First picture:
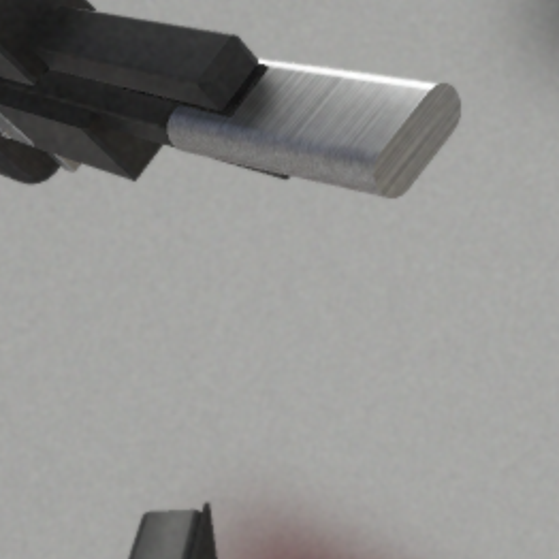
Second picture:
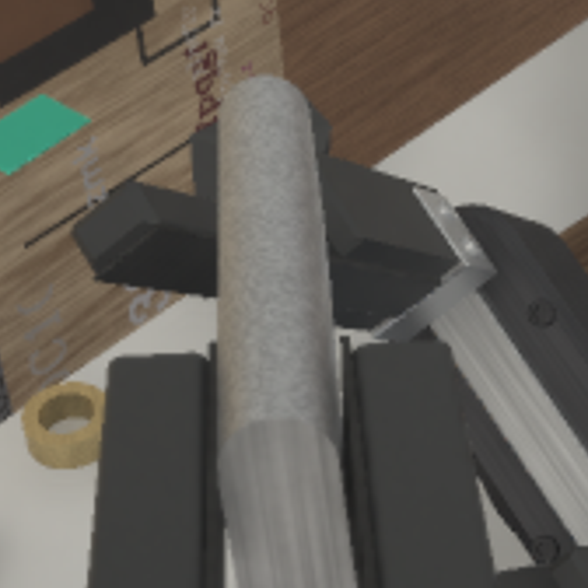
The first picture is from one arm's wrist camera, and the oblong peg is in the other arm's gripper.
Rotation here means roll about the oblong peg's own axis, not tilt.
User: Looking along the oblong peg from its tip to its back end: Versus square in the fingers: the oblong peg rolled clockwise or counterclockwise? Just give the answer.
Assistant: clockwise
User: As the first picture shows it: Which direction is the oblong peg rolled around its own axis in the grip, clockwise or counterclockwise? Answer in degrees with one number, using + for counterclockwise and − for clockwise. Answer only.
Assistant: -4.9
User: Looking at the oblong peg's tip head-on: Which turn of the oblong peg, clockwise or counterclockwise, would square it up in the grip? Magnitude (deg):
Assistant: counterclockwise, 4.9 degrees
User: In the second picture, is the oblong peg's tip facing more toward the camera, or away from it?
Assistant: away
